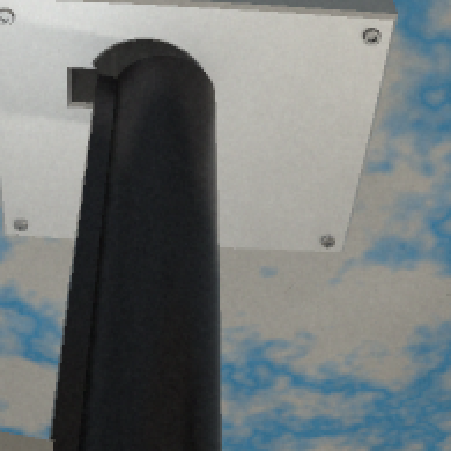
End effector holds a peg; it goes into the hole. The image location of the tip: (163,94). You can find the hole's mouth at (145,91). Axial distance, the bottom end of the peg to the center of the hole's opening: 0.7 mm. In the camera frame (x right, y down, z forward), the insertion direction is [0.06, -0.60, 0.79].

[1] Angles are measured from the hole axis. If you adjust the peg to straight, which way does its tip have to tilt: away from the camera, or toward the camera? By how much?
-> Away from the camera, 3.0 degrees
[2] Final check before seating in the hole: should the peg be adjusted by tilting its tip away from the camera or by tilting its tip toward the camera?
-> It should be adjusted by tilting its tip 3.0° away from the camera.
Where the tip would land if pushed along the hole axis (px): (164,92)
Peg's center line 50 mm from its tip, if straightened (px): (155,245)
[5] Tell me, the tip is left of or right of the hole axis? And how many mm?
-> Right, 4 mm
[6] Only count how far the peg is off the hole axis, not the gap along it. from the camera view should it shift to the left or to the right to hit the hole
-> to the left
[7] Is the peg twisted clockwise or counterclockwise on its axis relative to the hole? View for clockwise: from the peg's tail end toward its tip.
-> Clockwise
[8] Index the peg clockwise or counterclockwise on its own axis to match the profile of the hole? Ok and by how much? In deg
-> Counterclockwise, 9.9 degrees
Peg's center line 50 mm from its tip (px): (156,254)
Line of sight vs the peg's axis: 38.4 degrees
